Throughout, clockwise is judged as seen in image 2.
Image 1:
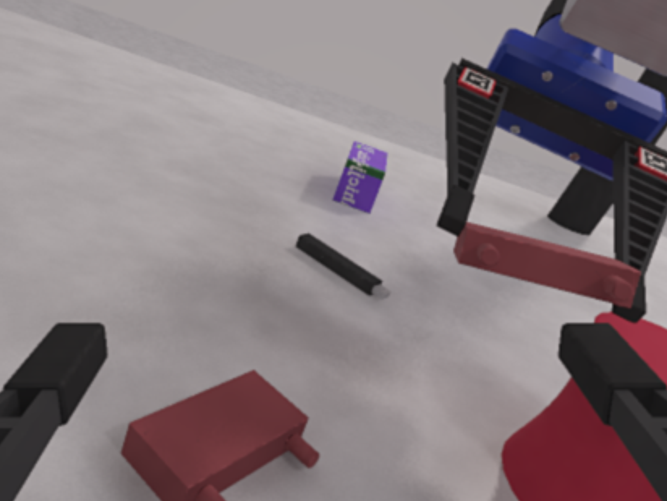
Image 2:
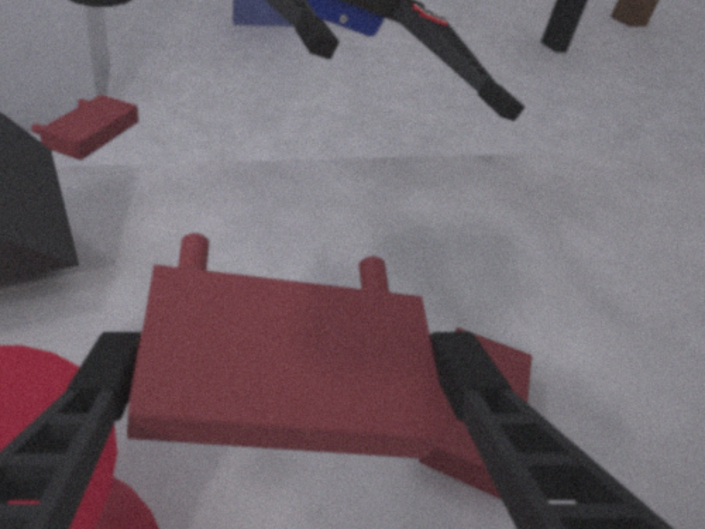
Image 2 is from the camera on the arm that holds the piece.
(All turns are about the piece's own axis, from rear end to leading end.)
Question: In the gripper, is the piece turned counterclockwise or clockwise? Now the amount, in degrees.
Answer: Clockwise, 12°
